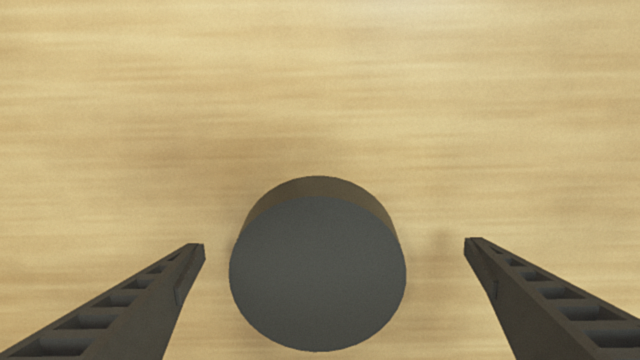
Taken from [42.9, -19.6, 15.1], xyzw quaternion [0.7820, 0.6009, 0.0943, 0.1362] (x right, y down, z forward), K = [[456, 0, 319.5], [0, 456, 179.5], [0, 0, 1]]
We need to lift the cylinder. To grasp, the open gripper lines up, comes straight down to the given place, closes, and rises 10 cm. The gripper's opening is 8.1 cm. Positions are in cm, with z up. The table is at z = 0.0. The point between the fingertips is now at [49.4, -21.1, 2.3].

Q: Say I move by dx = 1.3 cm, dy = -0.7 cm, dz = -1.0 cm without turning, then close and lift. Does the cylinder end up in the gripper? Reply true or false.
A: true
